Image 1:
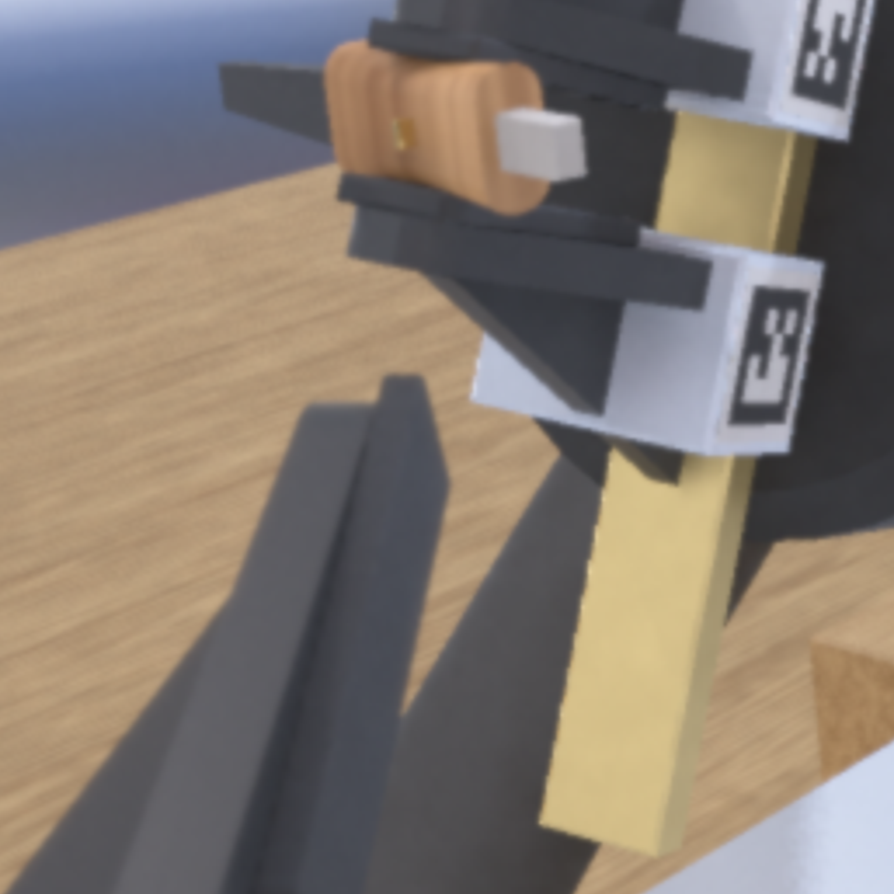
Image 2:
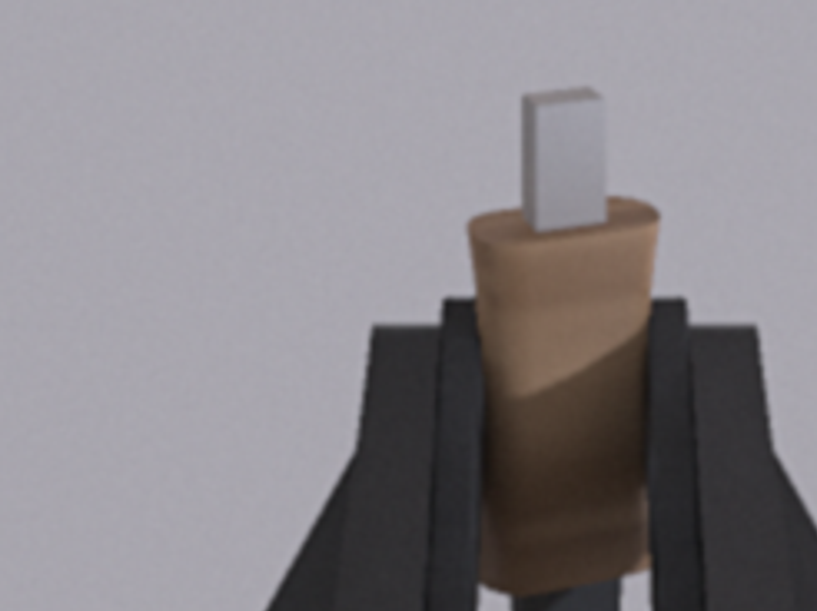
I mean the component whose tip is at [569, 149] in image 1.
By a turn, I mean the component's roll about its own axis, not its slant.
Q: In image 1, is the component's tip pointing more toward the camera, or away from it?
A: Toward

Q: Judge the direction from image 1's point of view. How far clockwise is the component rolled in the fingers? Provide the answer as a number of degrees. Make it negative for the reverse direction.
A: -21

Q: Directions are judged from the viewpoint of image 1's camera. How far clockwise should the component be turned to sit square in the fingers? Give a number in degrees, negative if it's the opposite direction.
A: 21

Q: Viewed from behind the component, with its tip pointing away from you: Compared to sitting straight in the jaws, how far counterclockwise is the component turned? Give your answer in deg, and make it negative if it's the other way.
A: -21

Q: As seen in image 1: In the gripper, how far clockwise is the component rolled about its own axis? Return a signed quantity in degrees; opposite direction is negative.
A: -21
